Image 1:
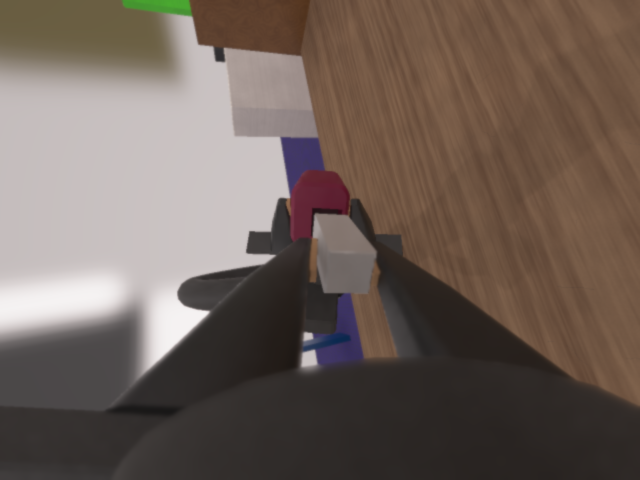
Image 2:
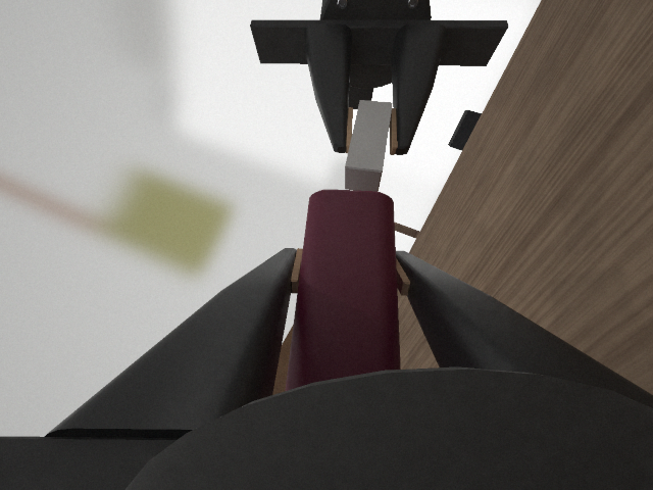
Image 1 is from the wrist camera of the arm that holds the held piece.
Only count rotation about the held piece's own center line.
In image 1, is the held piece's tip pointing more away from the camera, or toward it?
away
